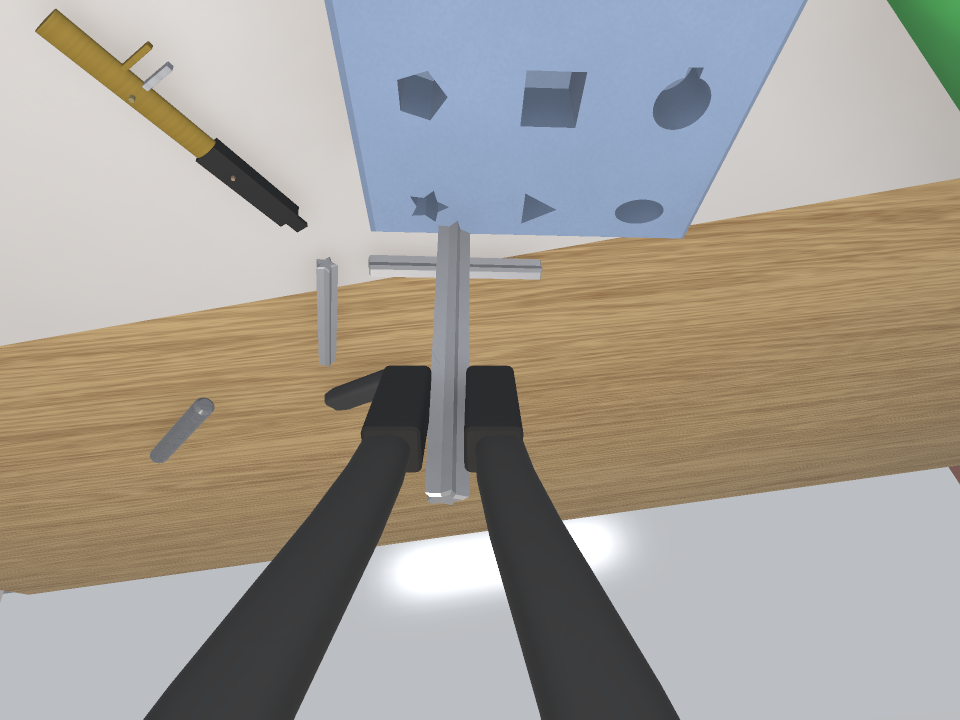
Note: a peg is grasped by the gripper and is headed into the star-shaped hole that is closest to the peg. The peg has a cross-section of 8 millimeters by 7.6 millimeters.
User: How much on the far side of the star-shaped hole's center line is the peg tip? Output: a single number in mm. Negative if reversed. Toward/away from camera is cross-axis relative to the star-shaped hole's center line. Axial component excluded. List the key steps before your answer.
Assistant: Leading end at [452, 231], star-shaped hole at [428, 206]
Gap along the axis ≈ 4.6 mm
Pushed straight in, it lands at [453, 218]
Its miss has a component of 9.9 px away from the camera
Scale that way ≈ 3.06 px/mm
Offset = 9.9 / 3.06 = 3.2 mm
=> 3.2
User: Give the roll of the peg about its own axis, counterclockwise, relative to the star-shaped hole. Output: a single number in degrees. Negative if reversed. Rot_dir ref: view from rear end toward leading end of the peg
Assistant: 2
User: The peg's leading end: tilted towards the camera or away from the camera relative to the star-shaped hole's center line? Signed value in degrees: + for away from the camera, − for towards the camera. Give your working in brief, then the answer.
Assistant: If it were straight, the peg would be seen about 44° from end-on
It's seen about 43° from end-on
Its rear end leans 44 - 43 = 1° towards the camera, so its leading end points away from the camera
=> 1
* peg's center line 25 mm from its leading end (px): [450, 310]
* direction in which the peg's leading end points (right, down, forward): [-0.01, -0.83, 0.55]
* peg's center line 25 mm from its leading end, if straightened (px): [450, 312]
